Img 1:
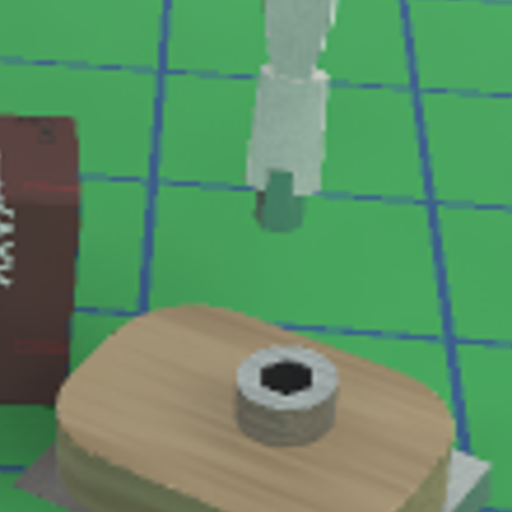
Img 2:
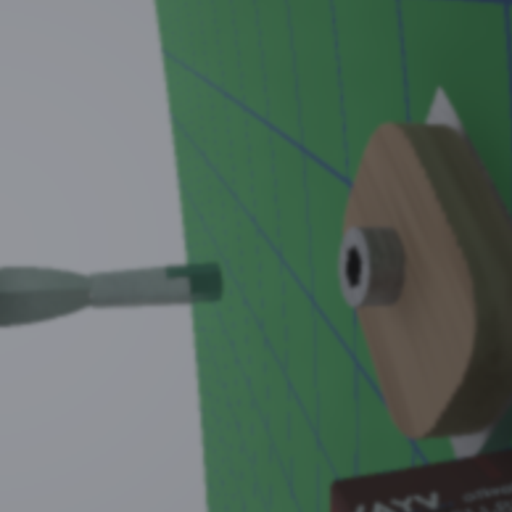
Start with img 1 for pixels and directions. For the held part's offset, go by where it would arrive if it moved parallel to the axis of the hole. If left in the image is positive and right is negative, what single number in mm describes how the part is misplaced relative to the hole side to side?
+1.7 mm
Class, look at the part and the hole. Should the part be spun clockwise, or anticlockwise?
clockwise
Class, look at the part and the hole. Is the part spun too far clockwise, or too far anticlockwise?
anticlockwise
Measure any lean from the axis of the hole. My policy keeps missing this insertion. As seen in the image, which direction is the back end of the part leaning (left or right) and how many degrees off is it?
Right, 3 degrees
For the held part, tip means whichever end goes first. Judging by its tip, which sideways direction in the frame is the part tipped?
Left
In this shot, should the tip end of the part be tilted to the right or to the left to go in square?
It should be tilted to the right.
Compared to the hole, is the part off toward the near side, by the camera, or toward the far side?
Toward the far side, 1.4 mm.
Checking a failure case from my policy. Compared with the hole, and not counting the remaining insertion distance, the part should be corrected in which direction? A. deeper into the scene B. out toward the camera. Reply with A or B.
B
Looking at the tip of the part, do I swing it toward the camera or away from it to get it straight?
Away
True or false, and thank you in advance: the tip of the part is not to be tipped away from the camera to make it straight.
False
